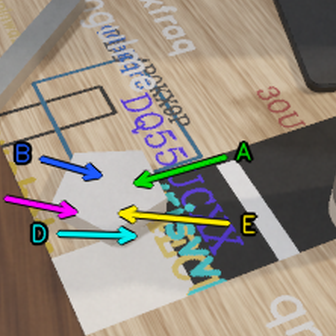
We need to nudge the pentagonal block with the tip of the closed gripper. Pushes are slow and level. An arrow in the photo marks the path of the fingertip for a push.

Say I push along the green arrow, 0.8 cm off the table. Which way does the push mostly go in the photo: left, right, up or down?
left

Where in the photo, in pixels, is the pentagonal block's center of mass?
(109, 193)

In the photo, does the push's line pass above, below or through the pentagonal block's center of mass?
Through it

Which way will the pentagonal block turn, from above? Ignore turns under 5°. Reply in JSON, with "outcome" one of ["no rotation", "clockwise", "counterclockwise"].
{"outcome": "no rotation"}
